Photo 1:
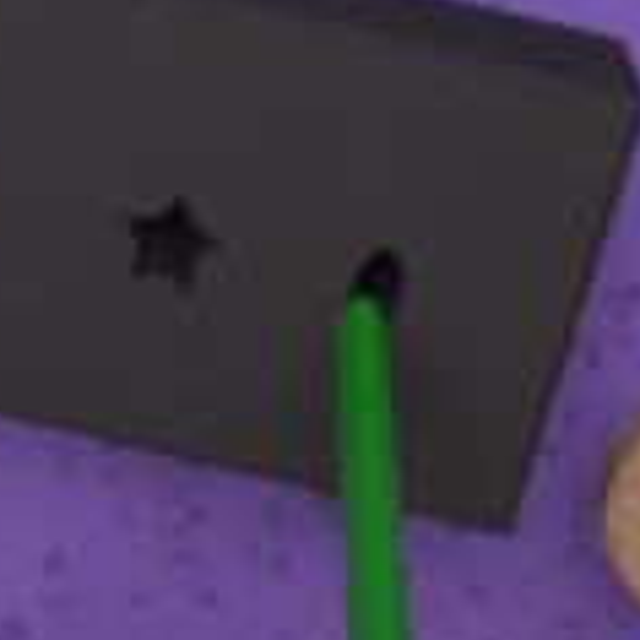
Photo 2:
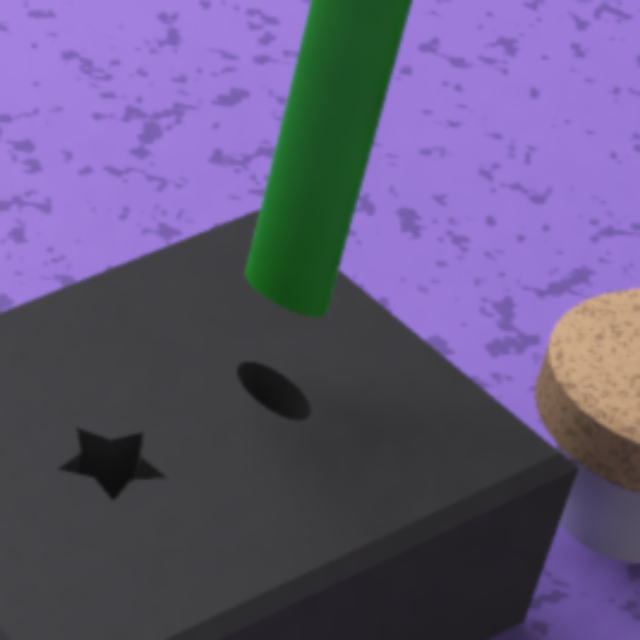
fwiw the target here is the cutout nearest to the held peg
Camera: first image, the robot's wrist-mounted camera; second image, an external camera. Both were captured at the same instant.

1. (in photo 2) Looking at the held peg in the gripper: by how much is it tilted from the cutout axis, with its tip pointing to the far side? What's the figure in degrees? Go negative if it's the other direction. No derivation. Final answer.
0
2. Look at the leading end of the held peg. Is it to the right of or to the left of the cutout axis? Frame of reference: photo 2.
Left
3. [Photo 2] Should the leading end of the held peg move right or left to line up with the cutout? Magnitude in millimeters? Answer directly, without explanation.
Right, 1.2 mm
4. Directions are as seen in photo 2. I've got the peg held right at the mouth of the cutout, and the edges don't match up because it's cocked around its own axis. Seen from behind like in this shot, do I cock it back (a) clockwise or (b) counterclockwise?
a
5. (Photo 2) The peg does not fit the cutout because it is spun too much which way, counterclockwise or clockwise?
counterclockwise
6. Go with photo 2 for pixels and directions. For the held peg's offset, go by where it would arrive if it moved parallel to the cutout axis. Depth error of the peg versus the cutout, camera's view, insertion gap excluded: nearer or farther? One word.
nearer
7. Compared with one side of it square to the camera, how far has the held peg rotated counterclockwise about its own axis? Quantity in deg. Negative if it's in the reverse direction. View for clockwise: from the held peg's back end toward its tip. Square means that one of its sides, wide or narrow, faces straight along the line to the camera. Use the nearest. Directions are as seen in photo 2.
-28
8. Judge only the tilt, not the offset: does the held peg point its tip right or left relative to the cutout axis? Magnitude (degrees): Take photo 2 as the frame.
Left, 1°
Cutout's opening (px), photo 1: (375, 294)
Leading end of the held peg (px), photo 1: (361, 343)
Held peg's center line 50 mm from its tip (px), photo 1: (374, 570)
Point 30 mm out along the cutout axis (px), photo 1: (382, 401)
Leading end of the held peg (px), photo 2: (285, 292)
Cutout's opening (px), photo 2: (273, 390)
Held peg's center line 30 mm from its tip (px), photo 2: (342, 71)
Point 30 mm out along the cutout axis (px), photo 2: (322, 184)
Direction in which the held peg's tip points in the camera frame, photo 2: [-0.03, 0.72, 0.69]
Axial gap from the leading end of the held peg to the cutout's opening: 15.6 mm
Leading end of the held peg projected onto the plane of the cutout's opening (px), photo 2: (261, 396)
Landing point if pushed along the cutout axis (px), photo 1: (358, 291)
